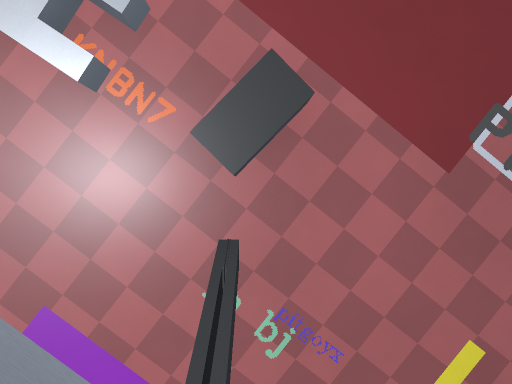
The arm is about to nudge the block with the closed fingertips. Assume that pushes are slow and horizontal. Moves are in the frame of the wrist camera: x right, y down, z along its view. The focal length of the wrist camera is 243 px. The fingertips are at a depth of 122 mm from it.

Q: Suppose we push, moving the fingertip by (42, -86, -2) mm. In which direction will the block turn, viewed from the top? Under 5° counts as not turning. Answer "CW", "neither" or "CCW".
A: CCW

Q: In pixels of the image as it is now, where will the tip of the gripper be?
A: (313, 80)

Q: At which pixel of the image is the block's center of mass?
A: (252, 117)

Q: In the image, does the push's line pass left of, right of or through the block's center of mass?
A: Right of it

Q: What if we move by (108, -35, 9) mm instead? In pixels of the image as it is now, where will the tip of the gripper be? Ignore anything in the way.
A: (431, 183)

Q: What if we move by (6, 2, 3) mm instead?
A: (241, 255)
